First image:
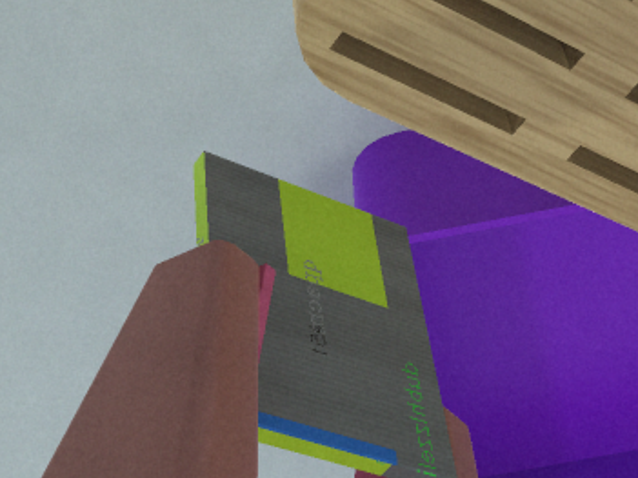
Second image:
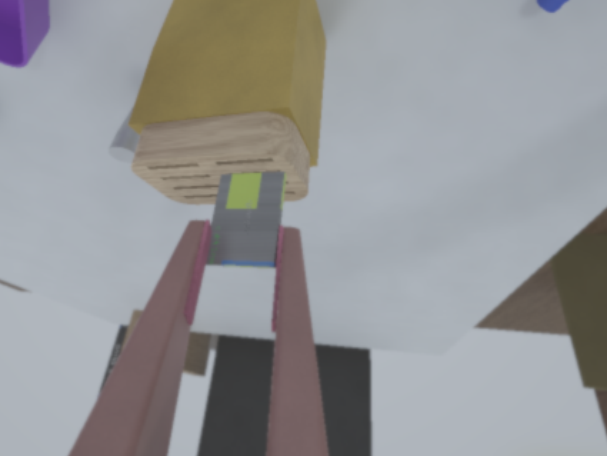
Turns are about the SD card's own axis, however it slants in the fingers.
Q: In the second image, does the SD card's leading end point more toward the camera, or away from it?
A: Away
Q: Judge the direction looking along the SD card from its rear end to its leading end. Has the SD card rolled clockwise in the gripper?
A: No
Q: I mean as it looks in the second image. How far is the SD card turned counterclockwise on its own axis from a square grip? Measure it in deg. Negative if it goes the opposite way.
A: 19
